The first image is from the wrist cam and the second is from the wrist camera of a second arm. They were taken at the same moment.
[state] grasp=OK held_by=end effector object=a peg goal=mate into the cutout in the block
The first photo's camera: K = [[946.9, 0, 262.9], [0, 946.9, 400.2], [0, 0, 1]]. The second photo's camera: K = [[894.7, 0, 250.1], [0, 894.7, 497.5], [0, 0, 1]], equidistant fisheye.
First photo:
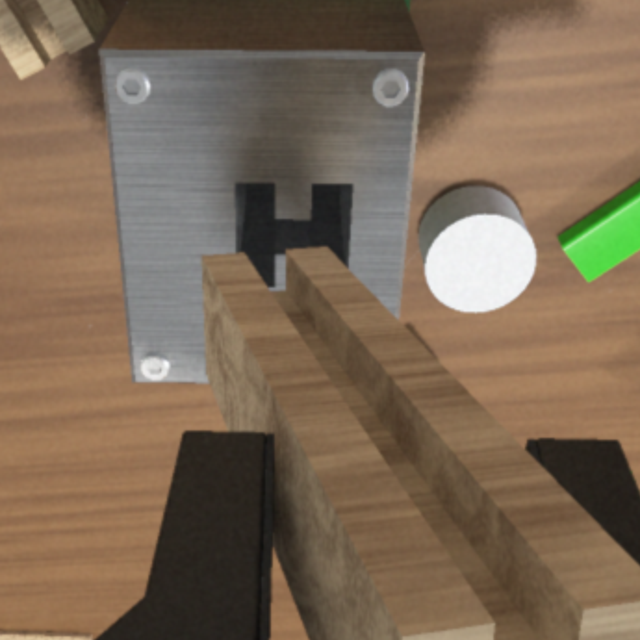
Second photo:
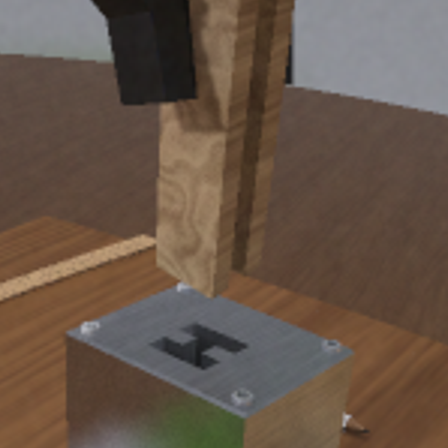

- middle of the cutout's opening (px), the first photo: (292,237)
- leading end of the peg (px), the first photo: (265,311)
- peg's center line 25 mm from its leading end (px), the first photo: (300,367)
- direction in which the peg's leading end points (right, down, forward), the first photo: [-0.20, -0.41, 0.89]
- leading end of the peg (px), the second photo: (208,265)
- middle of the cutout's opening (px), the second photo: (199,345)
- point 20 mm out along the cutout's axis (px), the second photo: (203,283)
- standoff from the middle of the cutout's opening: 23.7 mm
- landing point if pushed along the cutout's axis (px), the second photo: (202,337)
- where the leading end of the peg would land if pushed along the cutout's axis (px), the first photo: (268,248)
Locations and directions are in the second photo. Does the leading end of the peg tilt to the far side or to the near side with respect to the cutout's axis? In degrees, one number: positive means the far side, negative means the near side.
+17
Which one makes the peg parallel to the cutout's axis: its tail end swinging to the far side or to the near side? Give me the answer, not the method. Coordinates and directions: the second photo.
far side
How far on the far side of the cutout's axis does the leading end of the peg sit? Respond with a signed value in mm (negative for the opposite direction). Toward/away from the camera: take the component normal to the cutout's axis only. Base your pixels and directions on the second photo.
+5.1
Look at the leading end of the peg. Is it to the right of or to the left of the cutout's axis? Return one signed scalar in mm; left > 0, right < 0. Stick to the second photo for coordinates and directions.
-0.9
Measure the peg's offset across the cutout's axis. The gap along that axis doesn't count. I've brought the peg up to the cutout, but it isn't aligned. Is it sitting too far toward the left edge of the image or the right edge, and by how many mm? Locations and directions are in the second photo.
The right edge, 0.9 mm
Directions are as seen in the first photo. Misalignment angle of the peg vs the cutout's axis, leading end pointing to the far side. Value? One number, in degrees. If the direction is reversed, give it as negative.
+11
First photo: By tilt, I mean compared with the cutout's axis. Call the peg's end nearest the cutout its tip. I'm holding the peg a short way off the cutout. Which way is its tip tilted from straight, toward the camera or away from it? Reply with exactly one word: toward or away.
away
